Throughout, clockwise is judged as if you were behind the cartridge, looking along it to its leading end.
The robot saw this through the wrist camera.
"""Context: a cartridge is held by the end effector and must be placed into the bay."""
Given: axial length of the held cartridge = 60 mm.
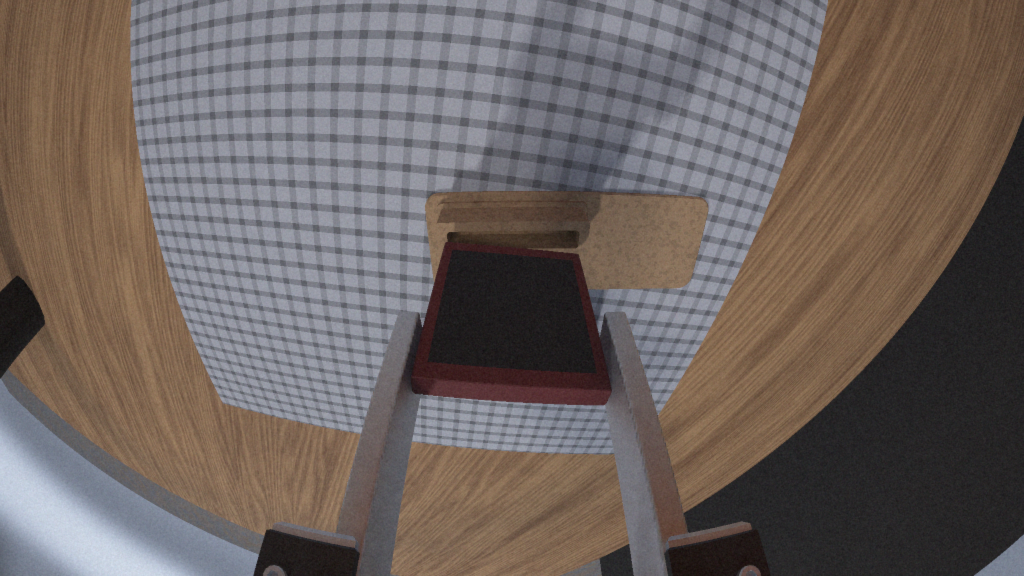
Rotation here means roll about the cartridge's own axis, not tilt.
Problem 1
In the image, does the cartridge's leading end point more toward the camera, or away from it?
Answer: Away
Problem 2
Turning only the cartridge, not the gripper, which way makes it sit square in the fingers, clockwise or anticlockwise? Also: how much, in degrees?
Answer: Anticlockwise, 6°
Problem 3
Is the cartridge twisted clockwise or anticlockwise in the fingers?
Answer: Clockwise
